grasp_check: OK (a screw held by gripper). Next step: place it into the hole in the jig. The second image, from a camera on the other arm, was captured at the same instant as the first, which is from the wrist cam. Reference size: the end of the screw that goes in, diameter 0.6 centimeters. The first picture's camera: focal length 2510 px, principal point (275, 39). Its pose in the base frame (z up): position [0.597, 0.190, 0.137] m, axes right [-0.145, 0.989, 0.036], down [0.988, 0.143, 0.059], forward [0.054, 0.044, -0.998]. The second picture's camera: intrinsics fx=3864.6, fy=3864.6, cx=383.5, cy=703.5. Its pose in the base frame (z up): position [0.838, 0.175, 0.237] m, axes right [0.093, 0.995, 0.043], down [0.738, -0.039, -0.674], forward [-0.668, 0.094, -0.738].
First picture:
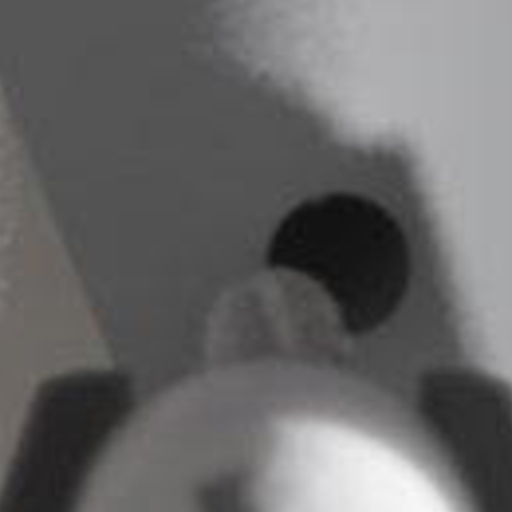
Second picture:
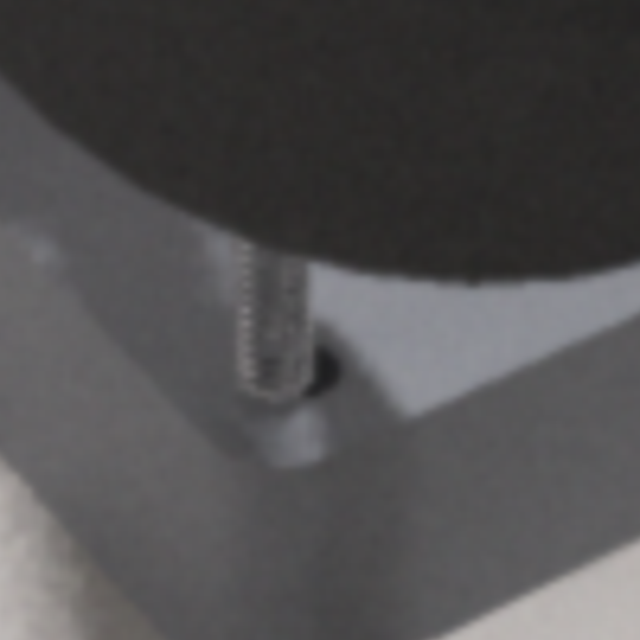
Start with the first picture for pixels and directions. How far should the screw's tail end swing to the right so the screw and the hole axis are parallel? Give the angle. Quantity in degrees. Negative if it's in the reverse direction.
2
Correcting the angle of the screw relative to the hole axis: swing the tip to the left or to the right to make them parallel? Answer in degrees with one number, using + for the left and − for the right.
2
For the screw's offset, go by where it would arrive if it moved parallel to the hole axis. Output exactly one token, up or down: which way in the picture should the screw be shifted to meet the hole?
up
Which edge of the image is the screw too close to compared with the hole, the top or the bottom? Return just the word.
bottom
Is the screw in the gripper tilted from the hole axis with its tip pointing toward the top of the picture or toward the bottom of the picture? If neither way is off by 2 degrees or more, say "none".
none
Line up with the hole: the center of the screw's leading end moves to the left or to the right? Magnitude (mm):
right, 2.8 mm
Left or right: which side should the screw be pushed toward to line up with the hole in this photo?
right
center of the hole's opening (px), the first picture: (338, 265)
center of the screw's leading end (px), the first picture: (275, 333)
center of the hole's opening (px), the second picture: (301, 369)
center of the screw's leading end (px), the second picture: (274, 377)
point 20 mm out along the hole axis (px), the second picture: (309, 175)
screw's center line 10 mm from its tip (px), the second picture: (272, 281)
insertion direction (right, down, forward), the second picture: [-0.04, 0.67, 0.74]
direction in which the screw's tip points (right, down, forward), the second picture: [-0.01, 0.68, 0.74]
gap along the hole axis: 2.0 mm
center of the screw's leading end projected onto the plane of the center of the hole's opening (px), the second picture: (274, 396)
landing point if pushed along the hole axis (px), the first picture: (273, 325)
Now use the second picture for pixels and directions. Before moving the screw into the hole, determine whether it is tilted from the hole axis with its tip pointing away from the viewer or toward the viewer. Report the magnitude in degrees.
0 degrees
